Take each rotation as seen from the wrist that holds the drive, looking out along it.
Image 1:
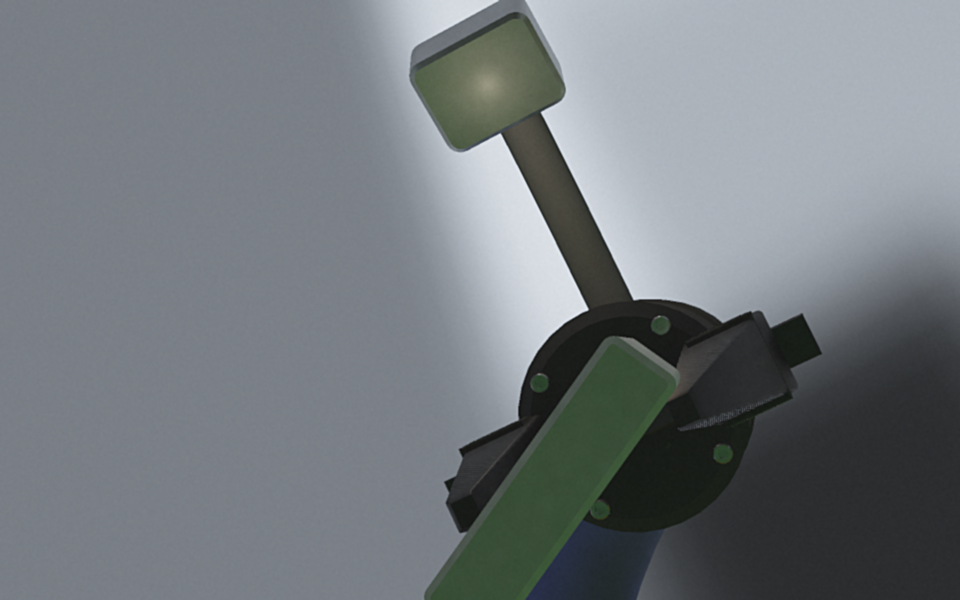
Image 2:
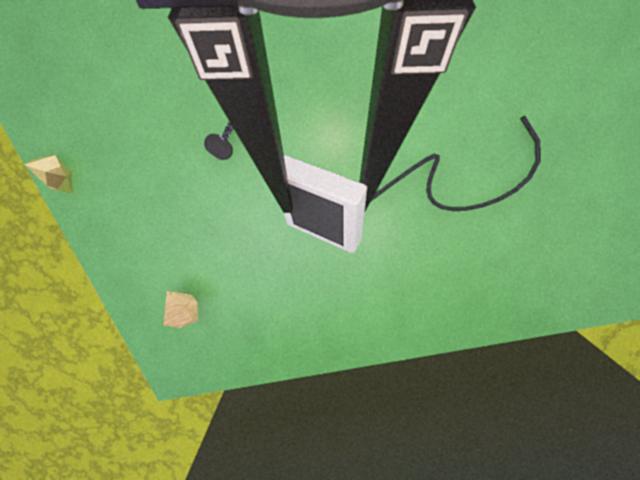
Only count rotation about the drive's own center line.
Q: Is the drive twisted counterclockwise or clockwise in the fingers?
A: Clockwise
